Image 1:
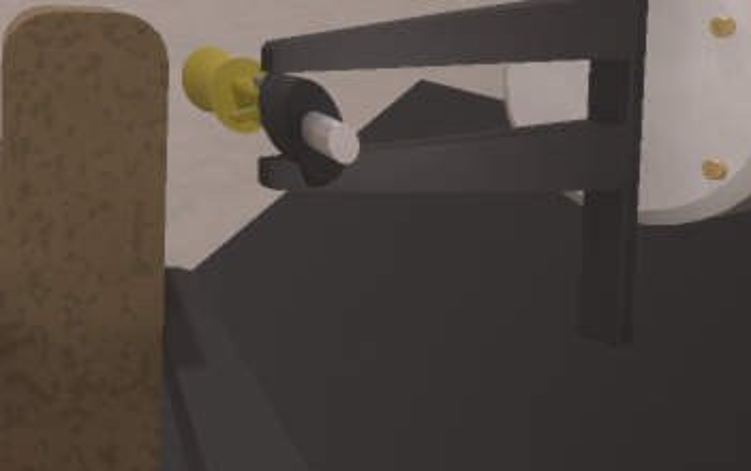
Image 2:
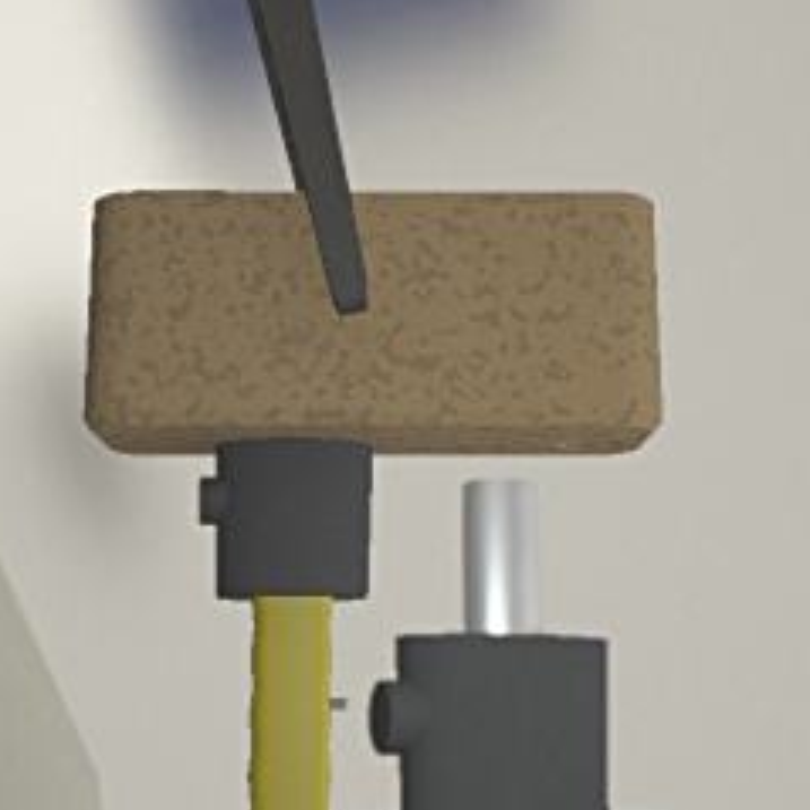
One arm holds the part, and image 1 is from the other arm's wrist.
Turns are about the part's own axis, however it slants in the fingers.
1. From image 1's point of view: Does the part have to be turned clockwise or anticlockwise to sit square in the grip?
clockwise

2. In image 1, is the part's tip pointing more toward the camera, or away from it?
toward
